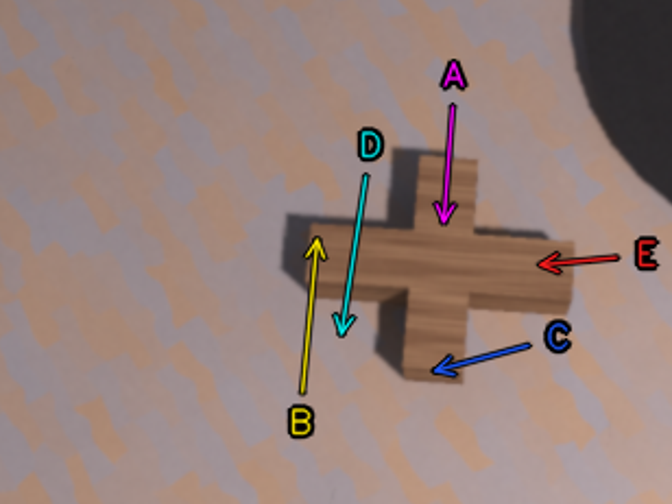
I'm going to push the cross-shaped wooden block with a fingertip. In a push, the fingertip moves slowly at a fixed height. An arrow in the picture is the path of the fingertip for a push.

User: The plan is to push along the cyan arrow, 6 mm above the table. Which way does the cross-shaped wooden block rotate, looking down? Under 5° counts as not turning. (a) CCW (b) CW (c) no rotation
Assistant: a
